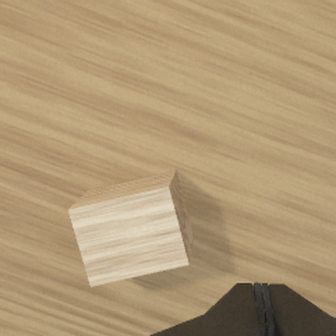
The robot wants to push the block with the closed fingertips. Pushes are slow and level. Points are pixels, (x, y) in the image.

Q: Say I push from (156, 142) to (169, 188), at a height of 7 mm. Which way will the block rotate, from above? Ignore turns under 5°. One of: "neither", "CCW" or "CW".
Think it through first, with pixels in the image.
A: In the image, it goes mostly down.
The center of mass is at (135, 225). Projected to the push's height, it's at (139, 217).
The push's line passes right of the center of mass.
Pushing down, right of the center of mass, turns it clockwise.
Answer: CW
